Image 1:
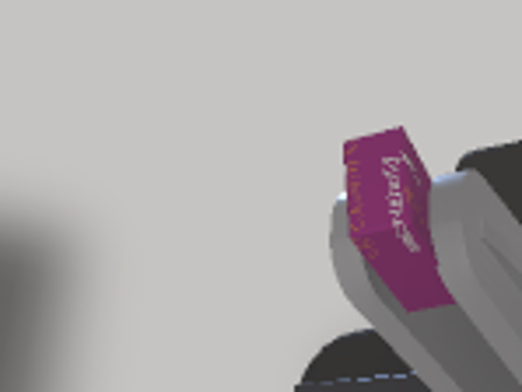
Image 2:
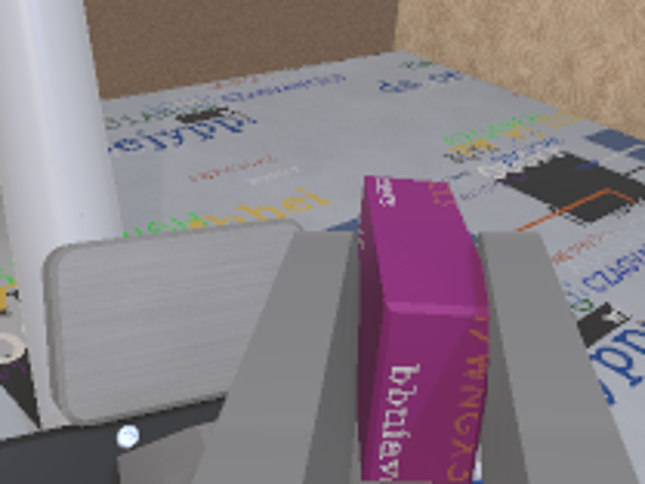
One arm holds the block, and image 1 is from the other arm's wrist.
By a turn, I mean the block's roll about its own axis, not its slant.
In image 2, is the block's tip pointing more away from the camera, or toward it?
Away

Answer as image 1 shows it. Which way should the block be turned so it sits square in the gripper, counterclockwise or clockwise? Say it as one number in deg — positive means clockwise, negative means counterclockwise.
7

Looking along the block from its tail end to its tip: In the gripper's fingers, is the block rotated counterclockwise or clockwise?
Clockwise
